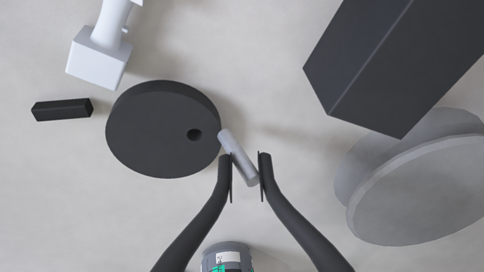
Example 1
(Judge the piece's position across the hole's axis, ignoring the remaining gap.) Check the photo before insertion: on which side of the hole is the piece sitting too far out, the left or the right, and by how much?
The right, 15.8 mm

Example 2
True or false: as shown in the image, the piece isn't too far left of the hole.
True

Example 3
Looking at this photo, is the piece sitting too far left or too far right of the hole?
It's sitting too far right.

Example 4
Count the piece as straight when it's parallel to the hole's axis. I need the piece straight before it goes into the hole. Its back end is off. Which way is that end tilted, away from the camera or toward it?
Away from the camera.

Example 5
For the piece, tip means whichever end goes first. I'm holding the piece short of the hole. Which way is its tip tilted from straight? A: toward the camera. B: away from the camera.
A

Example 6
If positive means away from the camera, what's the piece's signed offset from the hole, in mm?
-2.2 mm

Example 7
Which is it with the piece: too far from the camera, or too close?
Too close to the camera, 2.2 mm.

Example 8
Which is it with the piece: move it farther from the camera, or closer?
Move it farther from the camera, 2.2 mm.

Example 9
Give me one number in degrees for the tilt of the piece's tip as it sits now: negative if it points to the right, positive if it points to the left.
+21°
